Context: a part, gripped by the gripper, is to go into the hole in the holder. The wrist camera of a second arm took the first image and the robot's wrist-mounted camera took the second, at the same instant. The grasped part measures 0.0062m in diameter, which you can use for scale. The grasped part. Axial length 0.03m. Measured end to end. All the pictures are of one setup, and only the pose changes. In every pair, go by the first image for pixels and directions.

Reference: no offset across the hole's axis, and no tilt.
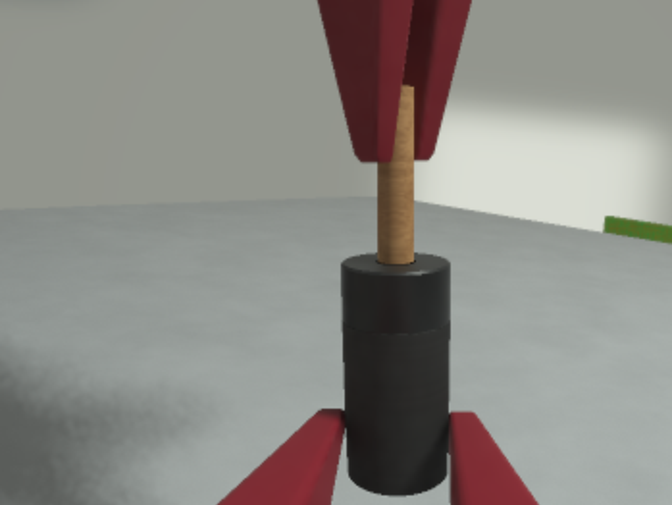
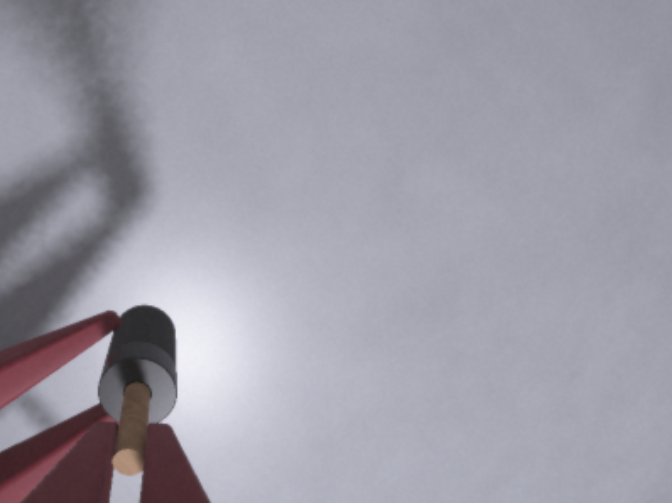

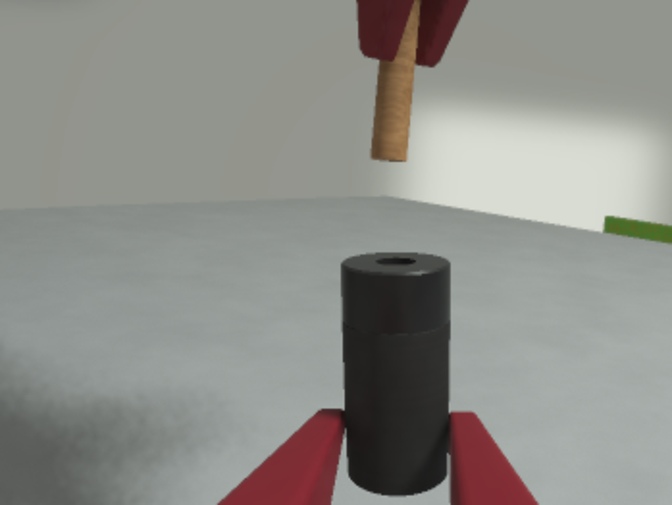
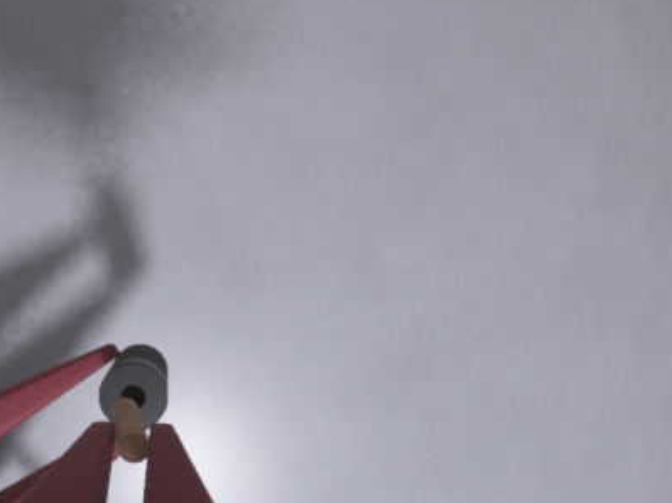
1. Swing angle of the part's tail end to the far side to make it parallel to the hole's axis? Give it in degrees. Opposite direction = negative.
-6.0

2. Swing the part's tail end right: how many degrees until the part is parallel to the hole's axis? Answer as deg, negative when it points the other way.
-4.9

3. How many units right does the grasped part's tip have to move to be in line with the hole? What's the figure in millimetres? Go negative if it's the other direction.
1

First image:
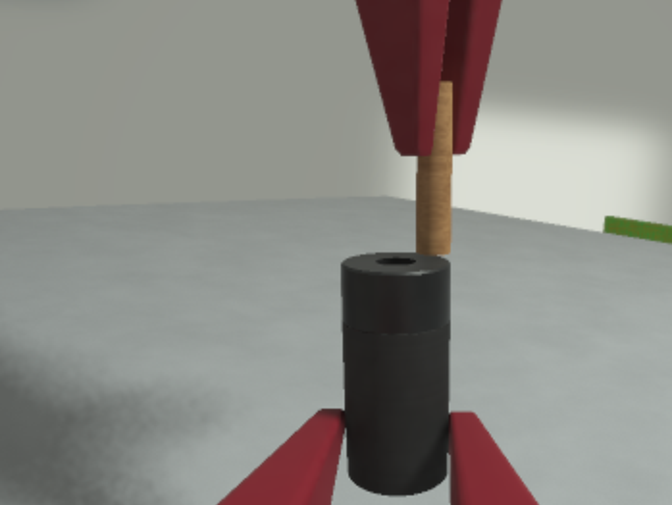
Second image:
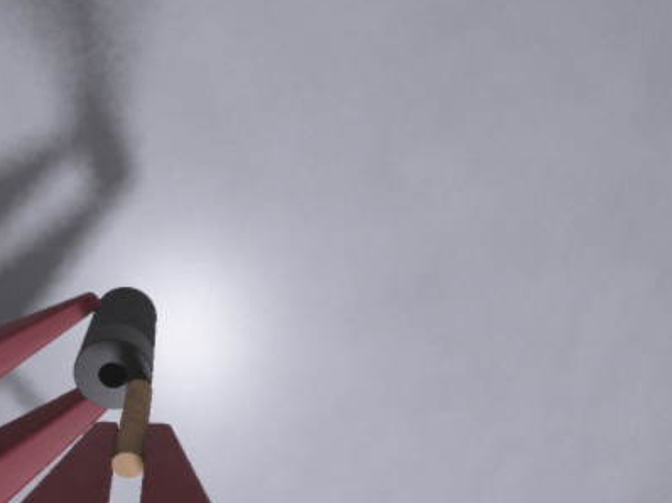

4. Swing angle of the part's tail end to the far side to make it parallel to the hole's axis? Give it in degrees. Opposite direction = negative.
2.0

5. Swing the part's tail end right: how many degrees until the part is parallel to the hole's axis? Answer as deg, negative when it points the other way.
-0.3

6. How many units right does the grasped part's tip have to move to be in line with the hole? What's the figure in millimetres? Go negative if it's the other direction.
-7

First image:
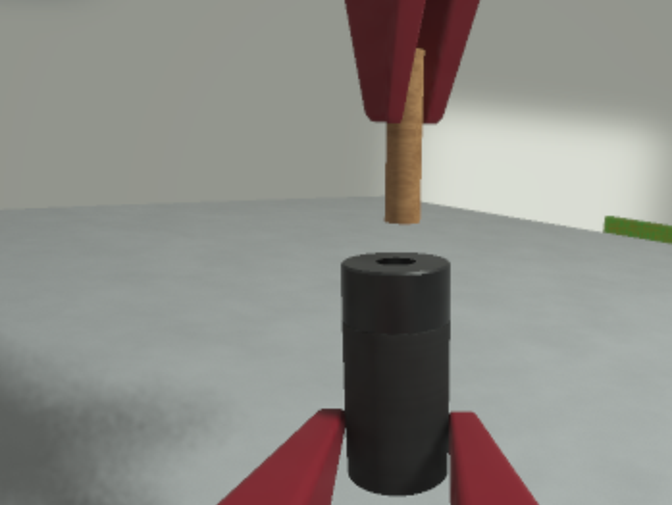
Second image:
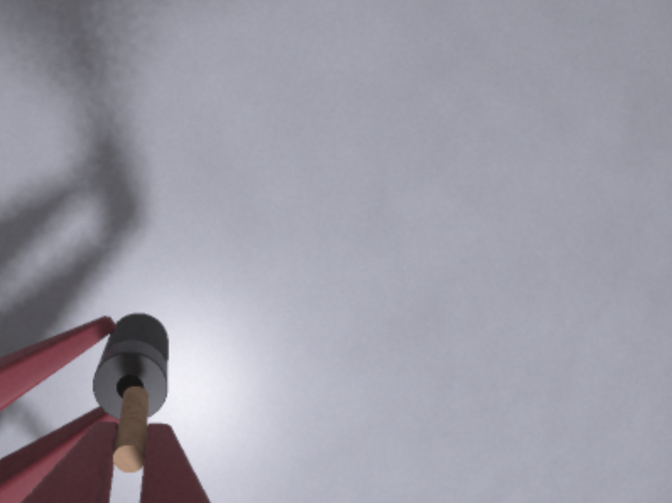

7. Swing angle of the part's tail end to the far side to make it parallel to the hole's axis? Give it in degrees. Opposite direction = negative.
0.0

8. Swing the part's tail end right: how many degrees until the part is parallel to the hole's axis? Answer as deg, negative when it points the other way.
-1.2

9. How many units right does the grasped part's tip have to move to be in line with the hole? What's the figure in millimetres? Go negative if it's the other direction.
-1

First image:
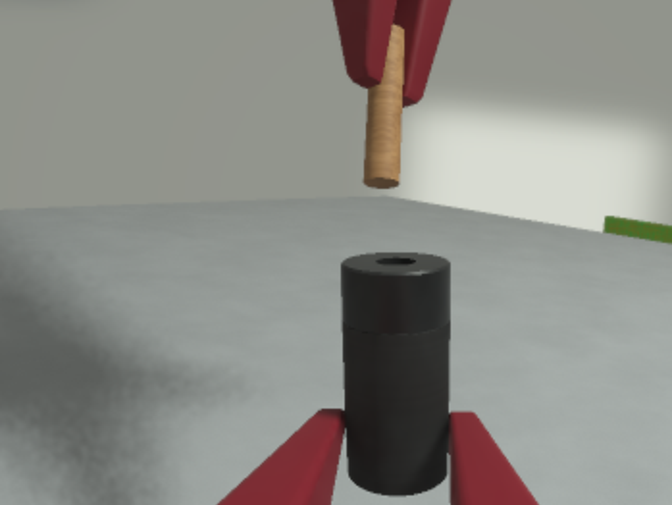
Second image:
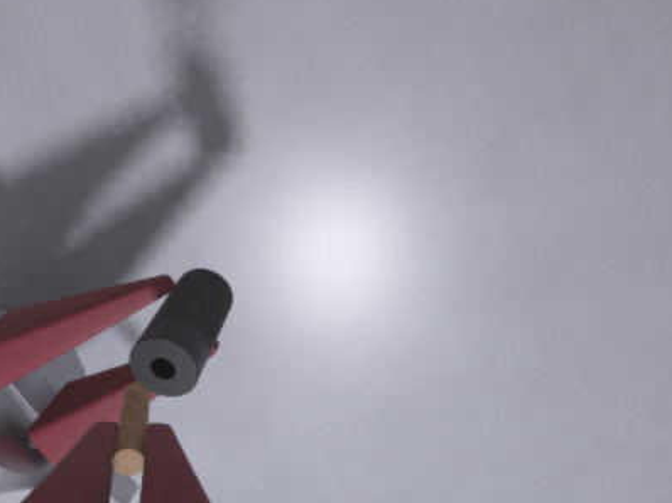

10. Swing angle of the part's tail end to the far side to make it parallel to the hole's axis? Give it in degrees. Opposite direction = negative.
-21.8

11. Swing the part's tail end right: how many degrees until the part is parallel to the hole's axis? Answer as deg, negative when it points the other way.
-2.1

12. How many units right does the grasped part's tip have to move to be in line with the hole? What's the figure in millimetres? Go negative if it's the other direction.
2
